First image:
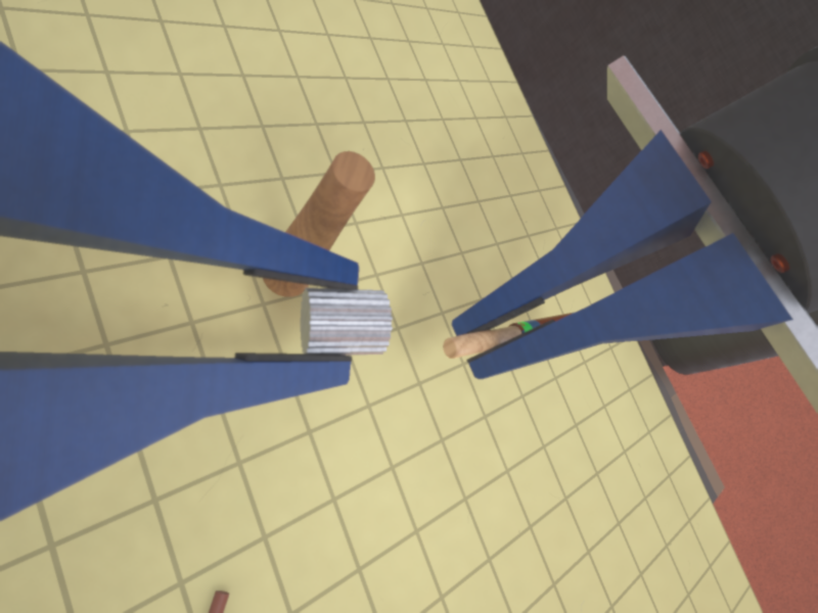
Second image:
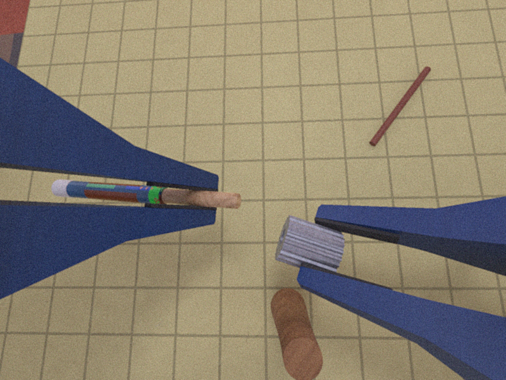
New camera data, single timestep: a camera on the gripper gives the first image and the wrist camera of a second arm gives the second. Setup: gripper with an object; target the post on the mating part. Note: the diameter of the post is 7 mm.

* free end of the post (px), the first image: (449, 348)
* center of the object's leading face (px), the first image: (381, 322)
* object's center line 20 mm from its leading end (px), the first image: (317, 321)
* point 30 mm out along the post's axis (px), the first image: (378, 363)
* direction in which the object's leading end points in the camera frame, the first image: [0.93, 0.02, 0.38]
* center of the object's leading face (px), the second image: (282, 237)
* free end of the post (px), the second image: (239, 201)
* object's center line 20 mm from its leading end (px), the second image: (326, 252)
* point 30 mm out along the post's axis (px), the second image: (308, 206)
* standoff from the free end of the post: 1.9 cm
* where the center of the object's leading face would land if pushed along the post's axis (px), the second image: (240, 232)
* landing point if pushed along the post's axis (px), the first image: (424, 316)
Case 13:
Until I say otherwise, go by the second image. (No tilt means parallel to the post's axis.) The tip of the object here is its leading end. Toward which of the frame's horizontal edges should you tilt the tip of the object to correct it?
Toward the bottom edge
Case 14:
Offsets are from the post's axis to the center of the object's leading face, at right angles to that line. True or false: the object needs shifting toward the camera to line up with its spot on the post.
True
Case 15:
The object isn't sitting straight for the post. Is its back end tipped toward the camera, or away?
Away
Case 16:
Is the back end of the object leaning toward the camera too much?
No
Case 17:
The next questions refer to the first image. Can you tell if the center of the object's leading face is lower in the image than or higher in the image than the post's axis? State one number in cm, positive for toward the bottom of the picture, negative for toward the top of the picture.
-1.2
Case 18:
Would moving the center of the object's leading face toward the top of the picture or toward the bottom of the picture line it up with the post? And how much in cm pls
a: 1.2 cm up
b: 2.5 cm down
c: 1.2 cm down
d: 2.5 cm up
c
